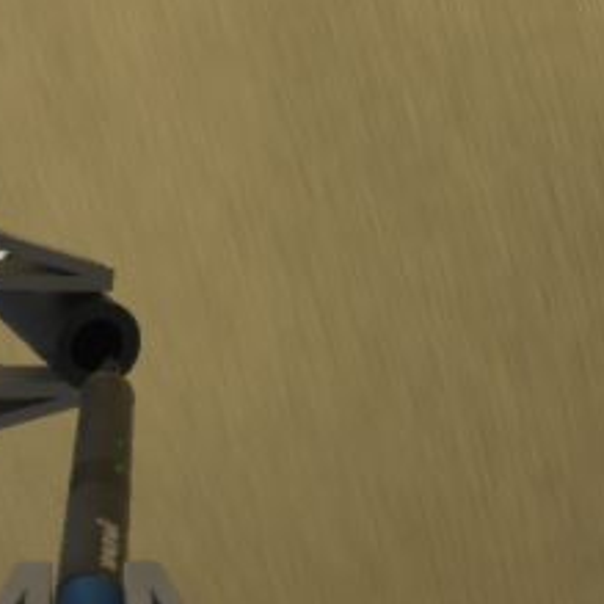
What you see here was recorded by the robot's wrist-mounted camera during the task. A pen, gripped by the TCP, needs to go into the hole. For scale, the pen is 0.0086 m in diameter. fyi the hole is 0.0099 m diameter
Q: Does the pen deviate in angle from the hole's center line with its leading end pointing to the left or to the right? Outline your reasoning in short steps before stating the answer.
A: Leading end at (111, 356)
50 mm back along its center line: (100, 485)
If it were straight, that would be at (243, 468)
The difference has a component of 132.9 px to the left
At about 6.55 px/mm, that's 132.9 / 6.55 = 20.3 mm
Its rear end leans asin(20.3 / 50) = 24° that way, so its leading end points to the right
Answer: Right

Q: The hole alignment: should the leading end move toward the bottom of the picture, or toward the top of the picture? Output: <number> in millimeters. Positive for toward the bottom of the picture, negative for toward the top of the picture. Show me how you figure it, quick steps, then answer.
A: Leading end at (111, 356), hole at (98, 347)
Gap along the axis ≈ 5.6 mm
Pushed straight in, it lands at (99, 346)
Its miss has a component of 0.2 px toward the top of the picture
Scale that way ≈ 5.38 px/mm
Offset = 0.2 / 5.38 = 0.0 mm
Answer: 0.0

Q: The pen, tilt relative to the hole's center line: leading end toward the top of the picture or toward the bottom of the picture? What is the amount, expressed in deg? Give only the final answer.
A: Up, 1°

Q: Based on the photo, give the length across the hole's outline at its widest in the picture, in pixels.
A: 56 px

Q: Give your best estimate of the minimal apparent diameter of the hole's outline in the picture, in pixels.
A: 49 px

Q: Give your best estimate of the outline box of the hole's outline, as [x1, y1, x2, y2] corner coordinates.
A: [72, 320, 124, 373]

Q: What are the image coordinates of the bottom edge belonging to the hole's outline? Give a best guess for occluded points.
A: (98, 373)

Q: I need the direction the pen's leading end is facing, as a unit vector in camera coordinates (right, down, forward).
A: [0.04, -0.43, 0.90]

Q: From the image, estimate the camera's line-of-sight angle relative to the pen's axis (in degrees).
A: 21°

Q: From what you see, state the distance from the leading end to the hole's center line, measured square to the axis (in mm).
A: 0.2 mm
